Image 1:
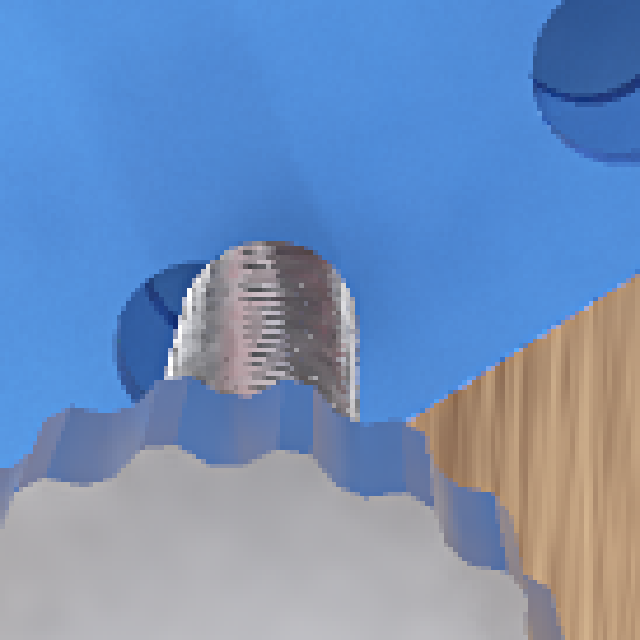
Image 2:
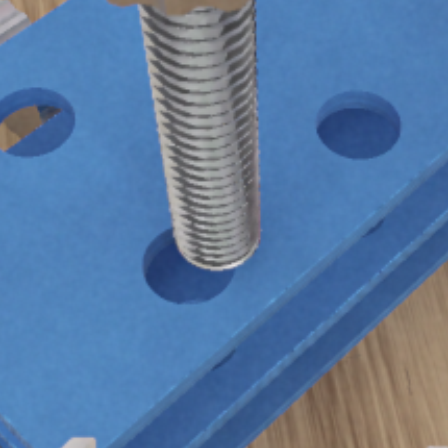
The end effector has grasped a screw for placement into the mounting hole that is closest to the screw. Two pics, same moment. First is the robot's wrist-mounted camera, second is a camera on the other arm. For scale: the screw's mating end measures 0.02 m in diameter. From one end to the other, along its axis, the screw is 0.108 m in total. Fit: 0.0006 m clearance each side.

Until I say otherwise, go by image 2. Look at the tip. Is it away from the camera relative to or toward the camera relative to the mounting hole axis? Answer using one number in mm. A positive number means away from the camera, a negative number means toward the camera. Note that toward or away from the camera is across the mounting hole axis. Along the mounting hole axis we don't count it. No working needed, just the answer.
4.7
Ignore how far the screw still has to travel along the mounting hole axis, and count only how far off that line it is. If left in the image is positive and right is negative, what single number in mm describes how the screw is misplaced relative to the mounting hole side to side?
-7.1 mm
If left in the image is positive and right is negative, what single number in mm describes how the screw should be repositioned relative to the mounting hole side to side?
+7.1 mm
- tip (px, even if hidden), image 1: (270, 321)
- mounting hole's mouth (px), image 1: (206, 350)
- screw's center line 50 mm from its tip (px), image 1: (252, 476)
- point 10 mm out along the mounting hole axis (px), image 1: (201, 377)
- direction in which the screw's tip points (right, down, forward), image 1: [0.01, -0.33, 0.94]
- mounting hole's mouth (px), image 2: (189, 263)
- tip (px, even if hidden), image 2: (217, 235)
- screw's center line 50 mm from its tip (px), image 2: (205, 91)
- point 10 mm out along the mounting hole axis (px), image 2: (185, 240)
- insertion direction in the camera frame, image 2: [-0.03, 0.46, 0.89]
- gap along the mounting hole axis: 3.0 mm
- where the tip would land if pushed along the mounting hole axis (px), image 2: (218, 242)
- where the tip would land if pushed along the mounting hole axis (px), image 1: (271, 313)
